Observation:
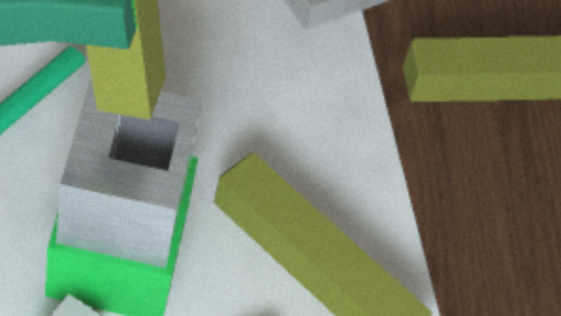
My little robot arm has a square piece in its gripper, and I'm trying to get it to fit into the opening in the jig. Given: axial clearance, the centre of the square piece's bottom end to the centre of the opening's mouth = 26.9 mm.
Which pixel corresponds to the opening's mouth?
(144, 140)

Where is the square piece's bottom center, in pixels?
(131, 95)

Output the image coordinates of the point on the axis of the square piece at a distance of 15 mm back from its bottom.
(128, 70)

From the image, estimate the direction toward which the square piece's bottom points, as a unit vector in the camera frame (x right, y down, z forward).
[0.17, 0.59, 0.79]

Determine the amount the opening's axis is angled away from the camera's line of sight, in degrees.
35

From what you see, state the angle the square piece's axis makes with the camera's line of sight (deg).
38

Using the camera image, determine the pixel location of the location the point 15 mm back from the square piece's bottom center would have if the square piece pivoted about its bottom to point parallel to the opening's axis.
(134, 71)

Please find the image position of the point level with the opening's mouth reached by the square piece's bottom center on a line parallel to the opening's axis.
(126, 136)

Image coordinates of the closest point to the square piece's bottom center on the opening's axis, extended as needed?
(150, 99)

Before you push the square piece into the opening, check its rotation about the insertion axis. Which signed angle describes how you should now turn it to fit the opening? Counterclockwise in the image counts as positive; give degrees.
+4°

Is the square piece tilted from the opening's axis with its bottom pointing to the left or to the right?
Right

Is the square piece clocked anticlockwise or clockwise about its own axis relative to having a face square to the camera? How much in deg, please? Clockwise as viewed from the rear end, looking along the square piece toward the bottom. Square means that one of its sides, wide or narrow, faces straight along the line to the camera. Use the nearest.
22° clockwise

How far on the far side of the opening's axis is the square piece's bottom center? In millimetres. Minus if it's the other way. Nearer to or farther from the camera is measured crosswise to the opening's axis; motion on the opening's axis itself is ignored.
0.8
